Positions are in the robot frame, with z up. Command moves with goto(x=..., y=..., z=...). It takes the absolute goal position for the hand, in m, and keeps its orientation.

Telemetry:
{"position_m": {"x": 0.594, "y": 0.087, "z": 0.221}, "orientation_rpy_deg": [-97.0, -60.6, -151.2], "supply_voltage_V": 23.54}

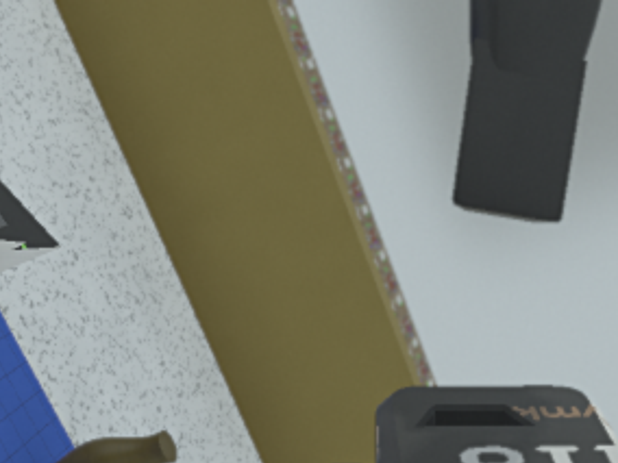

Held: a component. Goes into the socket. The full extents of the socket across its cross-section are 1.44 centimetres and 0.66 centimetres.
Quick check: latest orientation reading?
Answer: [-97.0, -60.6, -151.2]
